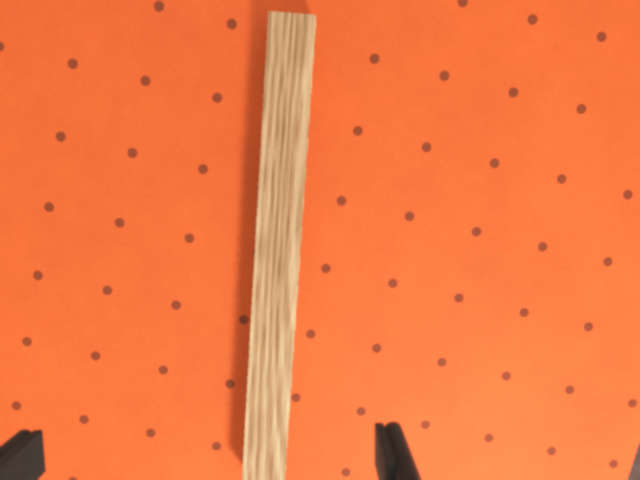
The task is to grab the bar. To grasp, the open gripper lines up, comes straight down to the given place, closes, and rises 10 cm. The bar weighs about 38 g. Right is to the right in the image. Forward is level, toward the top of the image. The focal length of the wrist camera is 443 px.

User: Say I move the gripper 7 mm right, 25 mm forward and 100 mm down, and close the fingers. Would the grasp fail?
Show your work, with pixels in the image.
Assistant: Open fingertips: (193, 265) and (359, 263)
Their height above the table: 18 mm
Way in: clear.
Between the pads: nothing. They close 3 mm short of it.
Answer: Yes.
